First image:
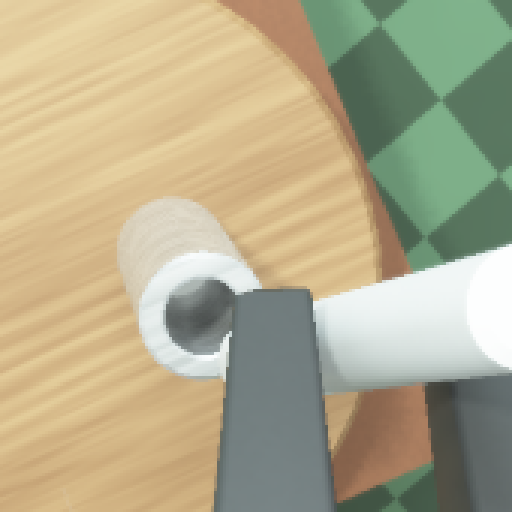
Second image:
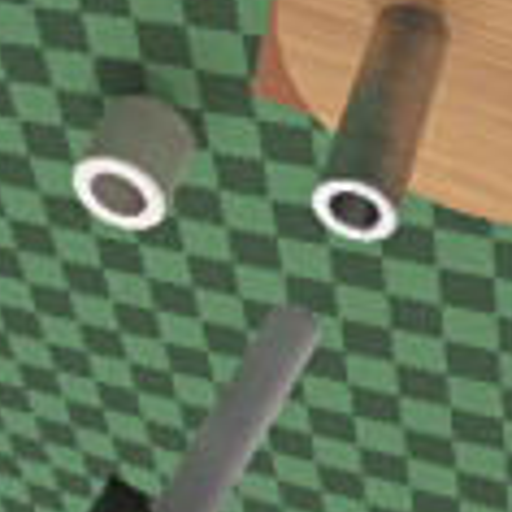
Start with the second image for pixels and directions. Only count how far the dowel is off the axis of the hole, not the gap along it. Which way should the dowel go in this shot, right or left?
It should go right.
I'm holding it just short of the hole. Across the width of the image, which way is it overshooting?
To the left.
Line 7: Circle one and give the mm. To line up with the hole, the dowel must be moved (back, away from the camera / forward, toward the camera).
Back, away from the camera, 1 mm
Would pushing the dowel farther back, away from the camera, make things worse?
No
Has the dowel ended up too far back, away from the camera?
No
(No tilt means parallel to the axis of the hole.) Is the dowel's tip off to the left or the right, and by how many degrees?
The right, 11°
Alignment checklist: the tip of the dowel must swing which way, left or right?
left
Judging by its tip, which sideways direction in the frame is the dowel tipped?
Right
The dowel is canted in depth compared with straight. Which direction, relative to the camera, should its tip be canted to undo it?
Away from the camera
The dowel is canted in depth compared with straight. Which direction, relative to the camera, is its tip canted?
Toward the camera
